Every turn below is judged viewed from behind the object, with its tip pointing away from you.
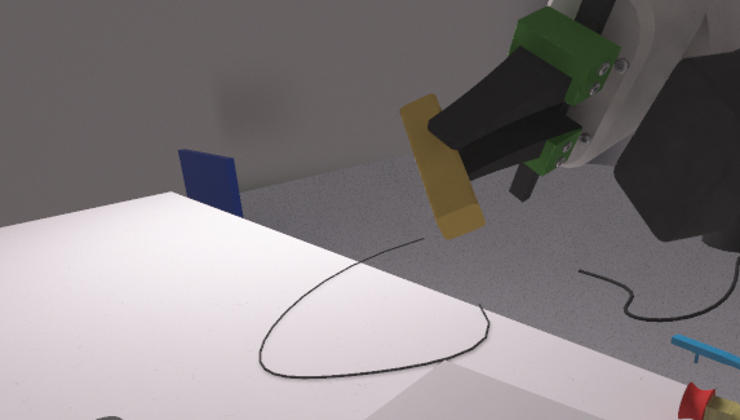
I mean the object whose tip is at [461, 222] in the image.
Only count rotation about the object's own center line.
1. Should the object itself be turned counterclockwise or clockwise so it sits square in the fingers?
counterclockwise
